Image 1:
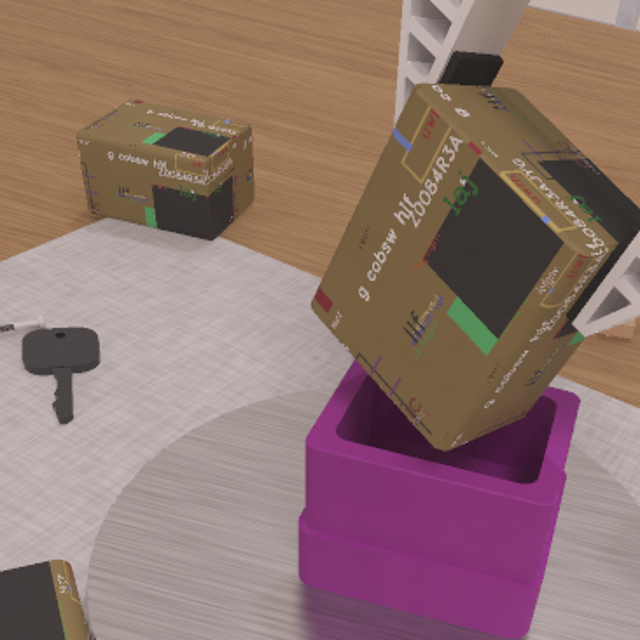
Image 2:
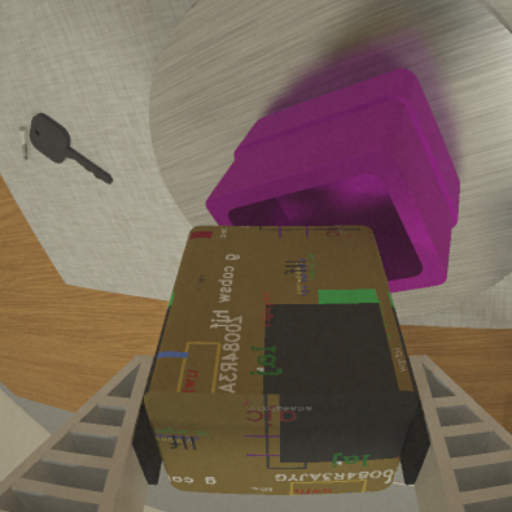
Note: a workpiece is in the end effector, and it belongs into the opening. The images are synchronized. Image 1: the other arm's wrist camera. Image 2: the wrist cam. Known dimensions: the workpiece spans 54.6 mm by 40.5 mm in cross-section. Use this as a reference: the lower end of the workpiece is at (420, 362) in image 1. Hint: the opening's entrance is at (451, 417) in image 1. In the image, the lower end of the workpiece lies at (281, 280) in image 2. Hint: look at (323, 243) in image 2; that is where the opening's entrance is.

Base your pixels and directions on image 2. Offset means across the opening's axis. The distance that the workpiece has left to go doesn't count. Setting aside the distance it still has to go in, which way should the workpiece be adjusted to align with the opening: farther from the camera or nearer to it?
Nearer

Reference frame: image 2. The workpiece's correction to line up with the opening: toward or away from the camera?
Toward

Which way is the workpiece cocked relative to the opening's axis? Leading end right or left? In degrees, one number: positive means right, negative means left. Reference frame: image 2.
-15

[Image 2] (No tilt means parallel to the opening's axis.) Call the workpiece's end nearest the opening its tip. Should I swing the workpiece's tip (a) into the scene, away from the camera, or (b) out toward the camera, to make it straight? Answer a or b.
b

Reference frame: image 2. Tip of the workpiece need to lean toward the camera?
Yes

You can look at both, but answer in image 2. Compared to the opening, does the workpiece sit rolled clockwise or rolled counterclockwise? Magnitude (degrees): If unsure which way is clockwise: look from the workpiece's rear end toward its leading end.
clockwise, 28°

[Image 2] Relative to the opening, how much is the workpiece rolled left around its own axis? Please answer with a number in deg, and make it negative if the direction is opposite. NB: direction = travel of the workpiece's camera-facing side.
-28
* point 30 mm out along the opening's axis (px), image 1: (464, 323)
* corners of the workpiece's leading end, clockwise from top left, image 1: (308, 306), (405, 285), (524, 414), (438, 452)
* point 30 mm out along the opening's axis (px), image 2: (295, 313)
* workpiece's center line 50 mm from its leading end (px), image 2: (281, 407)
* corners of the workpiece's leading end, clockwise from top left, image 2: (191, 226), (371, 226), (359, 324), (202, 324)
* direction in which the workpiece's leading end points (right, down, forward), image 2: [0.00, -0.45, 0.90]
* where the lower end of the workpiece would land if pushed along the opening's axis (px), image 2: (295, 247)
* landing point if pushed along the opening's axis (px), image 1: (415, 407)

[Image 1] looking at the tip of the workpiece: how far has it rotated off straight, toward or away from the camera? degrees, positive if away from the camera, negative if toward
+3°

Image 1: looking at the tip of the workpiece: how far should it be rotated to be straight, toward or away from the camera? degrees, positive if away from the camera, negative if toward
-3°
